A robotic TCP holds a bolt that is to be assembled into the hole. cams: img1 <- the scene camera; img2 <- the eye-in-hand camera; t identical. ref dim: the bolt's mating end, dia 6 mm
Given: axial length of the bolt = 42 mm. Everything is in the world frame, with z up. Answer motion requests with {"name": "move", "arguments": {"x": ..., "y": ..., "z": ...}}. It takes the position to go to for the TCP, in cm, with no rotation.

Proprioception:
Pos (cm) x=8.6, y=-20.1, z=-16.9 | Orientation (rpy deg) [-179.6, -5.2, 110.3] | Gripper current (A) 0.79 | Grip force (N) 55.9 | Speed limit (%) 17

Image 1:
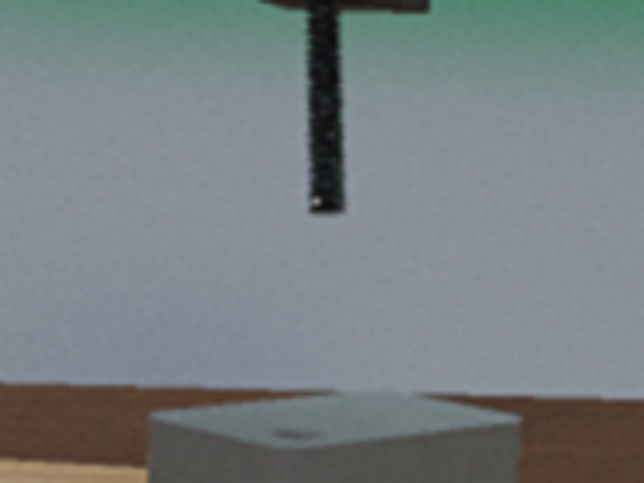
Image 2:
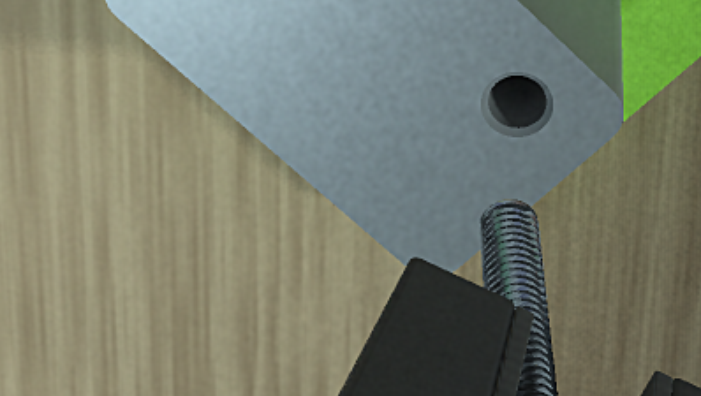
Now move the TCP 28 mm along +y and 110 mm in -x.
{"name": "move", "arguments": {"x": -2.4, "y": -17.3, "z": -16.9}}

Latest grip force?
55.9 N
